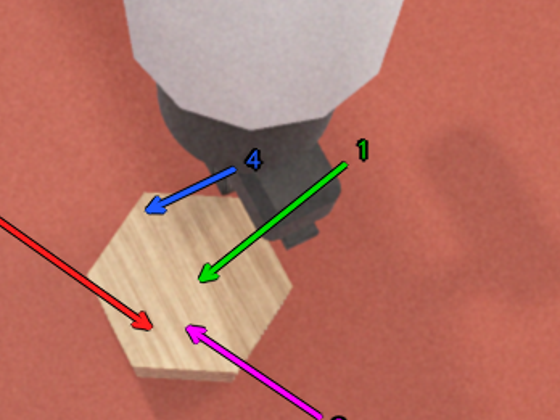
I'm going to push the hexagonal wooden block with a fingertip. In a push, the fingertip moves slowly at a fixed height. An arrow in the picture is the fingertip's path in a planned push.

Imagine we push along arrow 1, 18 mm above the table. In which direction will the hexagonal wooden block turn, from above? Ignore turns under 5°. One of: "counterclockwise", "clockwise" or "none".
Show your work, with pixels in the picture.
The push goes from [344, 164] to [201, 279].
In the picture, it goes mostly left.
The center of mass is at [189, 290].
The push's line passes through the center of mass.
Pushing left, through the center of mass, slides it with almost no turn.
Answer: none
